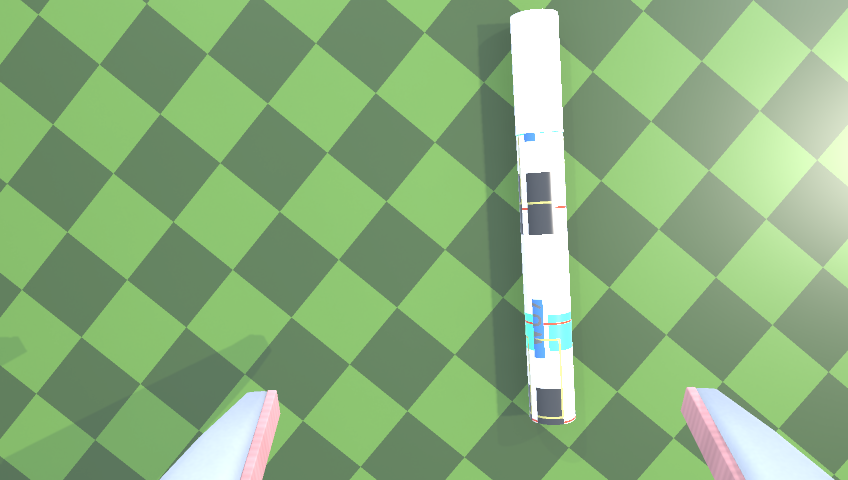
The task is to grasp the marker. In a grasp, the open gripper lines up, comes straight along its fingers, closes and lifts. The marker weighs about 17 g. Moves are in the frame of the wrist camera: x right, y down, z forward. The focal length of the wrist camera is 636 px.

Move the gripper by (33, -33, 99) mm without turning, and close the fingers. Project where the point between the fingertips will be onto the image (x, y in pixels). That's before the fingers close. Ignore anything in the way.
(550, 232)

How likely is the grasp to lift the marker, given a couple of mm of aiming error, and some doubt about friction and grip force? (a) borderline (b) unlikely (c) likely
c

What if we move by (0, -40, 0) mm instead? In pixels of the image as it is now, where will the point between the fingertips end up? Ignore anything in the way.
(480, 190)

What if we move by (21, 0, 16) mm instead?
(571, 380)

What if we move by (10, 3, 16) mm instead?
(518, 396)

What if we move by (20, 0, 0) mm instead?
(584, 399)
